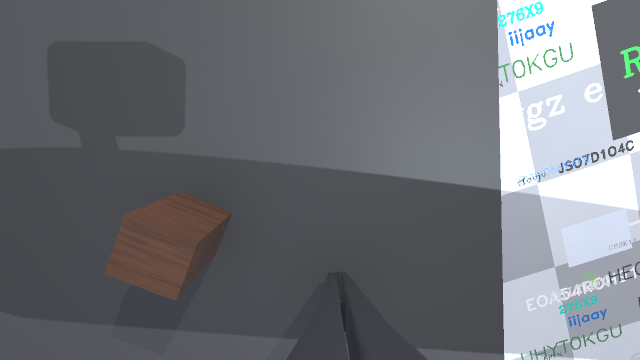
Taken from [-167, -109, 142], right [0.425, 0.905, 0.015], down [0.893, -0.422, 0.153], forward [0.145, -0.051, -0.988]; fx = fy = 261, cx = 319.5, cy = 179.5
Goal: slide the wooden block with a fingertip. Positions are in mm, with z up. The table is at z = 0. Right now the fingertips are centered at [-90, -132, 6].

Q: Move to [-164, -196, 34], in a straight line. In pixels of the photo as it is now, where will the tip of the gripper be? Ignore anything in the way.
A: [133, 233]

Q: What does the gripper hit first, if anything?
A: The wooden block
